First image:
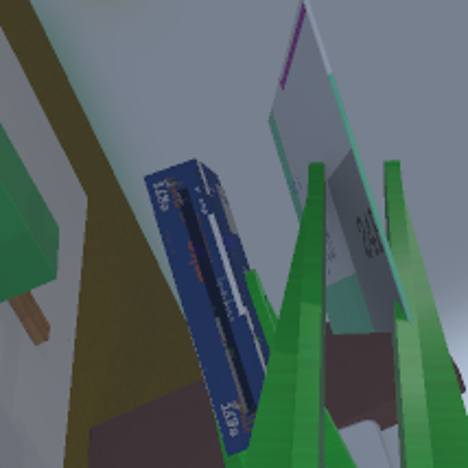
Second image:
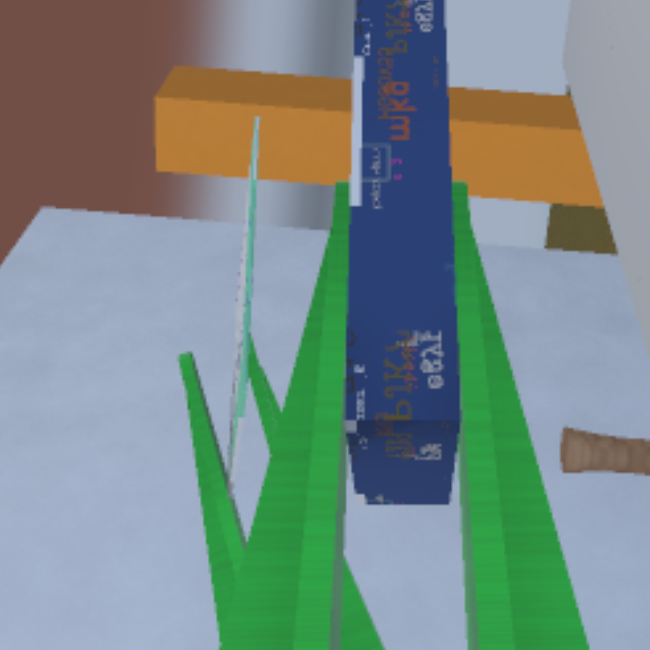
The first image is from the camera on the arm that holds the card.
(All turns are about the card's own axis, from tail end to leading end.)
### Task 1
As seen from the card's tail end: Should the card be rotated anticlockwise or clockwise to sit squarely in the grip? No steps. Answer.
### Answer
clockwise
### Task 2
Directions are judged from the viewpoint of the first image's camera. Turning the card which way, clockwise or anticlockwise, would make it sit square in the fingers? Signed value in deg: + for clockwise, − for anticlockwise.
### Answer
17
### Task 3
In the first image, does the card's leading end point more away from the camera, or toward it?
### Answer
away
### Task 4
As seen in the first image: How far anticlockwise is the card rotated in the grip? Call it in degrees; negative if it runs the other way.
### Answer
17
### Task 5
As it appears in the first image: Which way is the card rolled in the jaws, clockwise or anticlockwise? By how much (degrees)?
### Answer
17° anticlockwise
